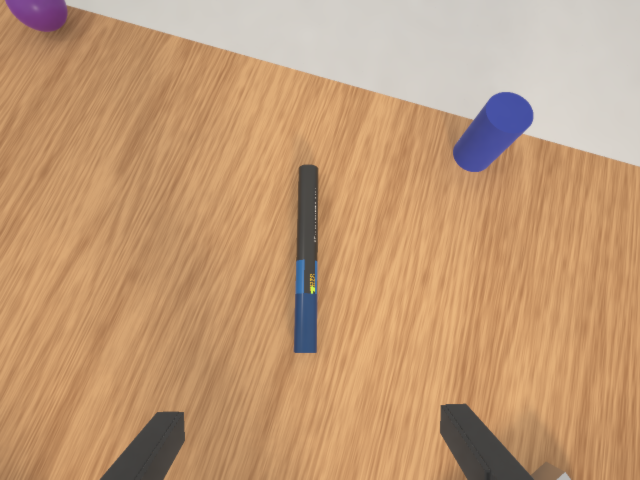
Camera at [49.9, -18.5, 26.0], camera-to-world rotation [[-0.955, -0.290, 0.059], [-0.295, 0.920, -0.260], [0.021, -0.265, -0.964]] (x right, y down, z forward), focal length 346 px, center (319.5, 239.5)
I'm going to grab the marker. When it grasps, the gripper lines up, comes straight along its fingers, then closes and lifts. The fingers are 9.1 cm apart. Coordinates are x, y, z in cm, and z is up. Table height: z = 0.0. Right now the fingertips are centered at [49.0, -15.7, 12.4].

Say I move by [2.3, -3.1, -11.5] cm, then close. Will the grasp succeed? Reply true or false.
true

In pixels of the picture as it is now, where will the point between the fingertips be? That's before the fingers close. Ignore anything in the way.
[294, 325]

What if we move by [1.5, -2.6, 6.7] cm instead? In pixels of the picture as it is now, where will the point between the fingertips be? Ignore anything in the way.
[281, 340]

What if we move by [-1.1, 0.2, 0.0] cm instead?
[341, 437]

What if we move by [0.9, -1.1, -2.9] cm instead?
[300, 374]

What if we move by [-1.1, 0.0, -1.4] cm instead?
[338, 422]

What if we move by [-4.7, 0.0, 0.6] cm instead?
[447, 471]

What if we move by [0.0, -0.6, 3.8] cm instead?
[321, 432]

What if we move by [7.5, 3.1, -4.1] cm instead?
[138, 419]
